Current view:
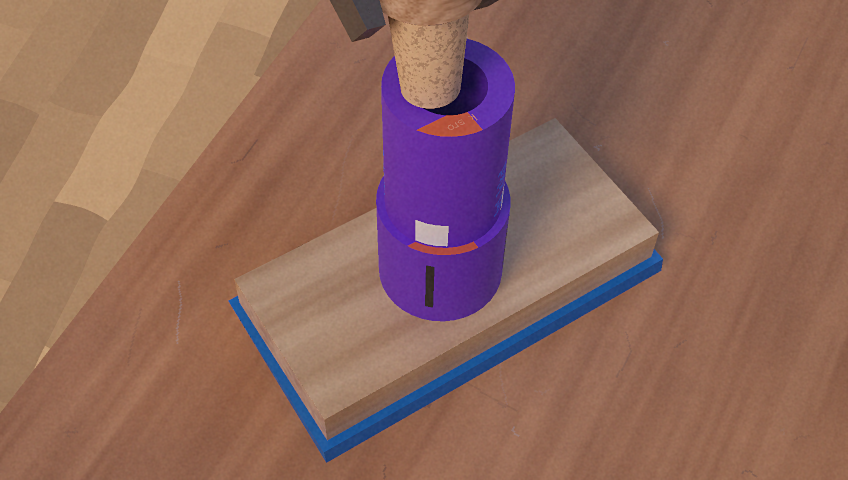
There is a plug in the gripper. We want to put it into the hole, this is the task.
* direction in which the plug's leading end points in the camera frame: [0.02, 0.62, 0.79]
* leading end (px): (430, 87)
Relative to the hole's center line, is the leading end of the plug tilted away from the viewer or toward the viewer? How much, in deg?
4 degrees toward
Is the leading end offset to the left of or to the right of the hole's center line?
left
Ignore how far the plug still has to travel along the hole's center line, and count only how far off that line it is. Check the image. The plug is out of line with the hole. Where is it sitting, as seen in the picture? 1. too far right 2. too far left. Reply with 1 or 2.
2
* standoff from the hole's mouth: 1 mm
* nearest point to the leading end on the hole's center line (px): (448, 82)
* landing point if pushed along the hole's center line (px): (430, 89)
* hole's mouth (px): (448, 84)
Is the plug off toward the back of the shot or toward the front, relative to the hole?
Toward the front
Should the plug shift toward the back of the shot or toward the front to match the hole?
Toward the back
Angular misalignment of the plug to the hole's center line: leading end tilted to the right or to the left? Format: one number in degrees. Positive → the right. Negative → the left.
+2
